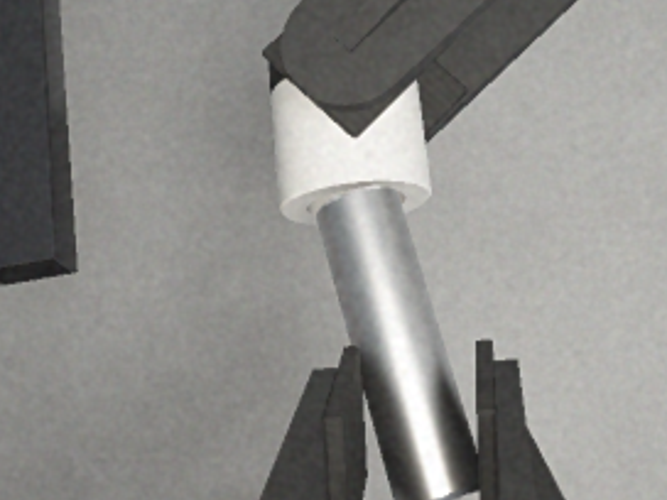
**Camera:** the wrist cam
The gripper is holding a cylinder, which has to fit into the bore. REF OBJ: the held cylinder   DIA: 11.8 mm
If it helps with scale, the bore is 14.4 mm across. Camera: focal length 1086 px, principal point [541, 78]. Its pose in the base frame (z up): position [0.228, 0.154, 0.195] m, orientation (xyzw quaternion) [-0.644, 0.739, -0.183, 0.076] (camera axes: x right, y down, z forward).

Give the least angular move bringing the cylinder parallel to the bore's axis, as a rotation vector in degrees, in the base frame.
[0, 0, -10]

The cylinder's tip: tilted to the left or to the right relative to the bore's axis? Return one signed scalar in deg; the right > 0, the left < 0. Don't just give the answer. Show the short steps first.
Tip at [355, 200]
30 mm back along its center line: [417, 412]
If it were straight, that would be at [378, 421]
The difference has a component of 39.7 px to the right
At about 7.81 px/mm, that's 39.7 / 7.81 = 5.1 mm
Its back end leans asin(5.1 / 30) = 10° that way, so its tip points to the left
Answer: -10

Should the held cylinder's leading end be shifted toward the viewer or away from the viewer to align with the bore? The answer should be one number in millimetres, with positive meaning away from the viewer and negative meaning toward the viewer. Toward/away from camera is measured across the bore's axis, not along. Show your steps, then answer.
Tip at [355, 200], bore at [356, 204]
Gap along the axis ≈ 1.5 mm
Pushed straight in, it lands at [354, 190]
Its miss has a component of 14.2 px toward the viewer
Scale that way ≈ 2.04 px/mm
Offset = 14.2 / 2.04 = 7.0 mm
Answer: 7.0

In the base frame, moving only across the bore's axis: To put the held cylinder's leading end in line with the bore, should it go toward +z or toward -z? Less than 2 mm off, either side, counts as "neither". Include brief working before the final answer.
Move to the right ≈ 0.1 mm, along [0.00, -1.00, -0.01]
Move away from the viewer ≈ 7.0 mm, along [-0.02, 0.01, -1.00]
z: 0.1 × -0.01 + 7.0 × -1.0 = -7.0 mm
Answer: -z

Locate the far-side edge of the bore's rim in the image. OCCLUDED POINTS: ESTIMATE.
[358, 217]
